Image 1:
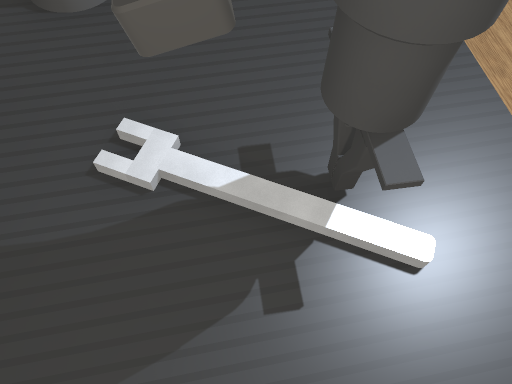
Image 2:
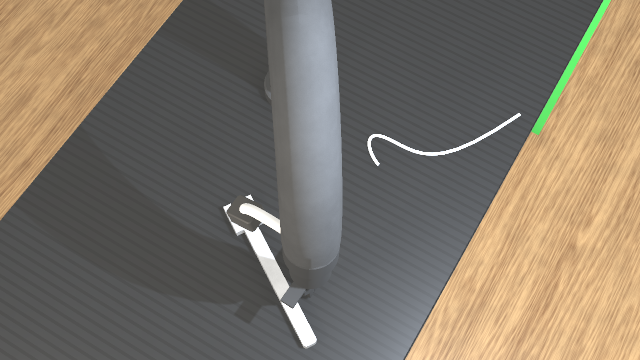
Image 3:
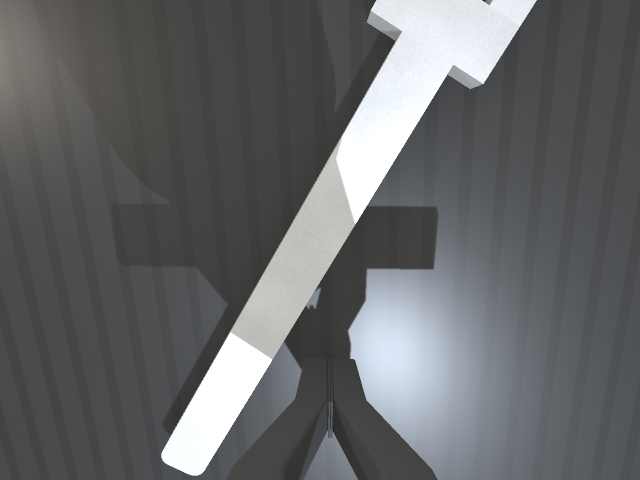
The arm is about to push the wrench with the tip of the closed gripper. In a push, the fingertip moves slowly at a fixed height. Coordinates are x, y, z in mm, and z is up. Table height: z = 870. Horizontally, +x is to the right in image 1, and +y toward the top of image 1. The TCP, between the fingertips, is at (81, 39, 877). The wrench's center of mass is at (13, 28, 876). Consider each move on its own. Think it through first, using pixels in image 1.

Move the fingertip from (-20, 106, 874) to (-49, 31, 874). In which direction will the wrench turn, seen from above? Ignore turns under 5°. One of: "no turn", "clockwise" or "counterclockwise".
Center of mass: (245, 190)
Path: (206, 107) to (160, 186)
Looking along the push, its line passes 58 mm right of the center of mass.
Pushing on the right turns it counterclockwise.
Answer: counterclockwise

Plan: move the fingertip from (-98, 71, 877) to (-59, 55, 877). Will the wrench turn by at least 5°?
Center of mass: (245, 190)
Path: (101, 139) to (149, 157)
Looking along the push, its line passes 2 mm right of the center of mass.
That leaves almost no lever to turn it.
Answer: No

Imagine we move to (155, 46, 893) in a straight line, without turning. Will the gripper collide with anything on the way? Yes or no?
Path of the gripper's tip: (340, 177) to (447, 157)
Height above the table: 7 mm to 23 mm
Nothing is in the way.
Answer: No

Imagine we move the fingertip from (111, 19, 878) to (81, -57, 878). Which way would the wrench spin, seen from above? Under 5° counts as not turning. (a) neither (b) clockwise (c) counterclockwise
Center of mass: (245, 190)
Path: (385, 201) to (355, 310)
Looking along the push, its line passes 95 mm left of the center of mass.
Pushing on the left turns it clockwise.
Answer: b

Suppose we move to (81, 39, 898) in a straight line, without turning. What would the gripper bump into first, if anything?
Path of the gripper's tip: (340, 177) to (346, 161)
Height above the table: 7 mm to 28 mm
Nothing is in the way.
Answer: Nothing
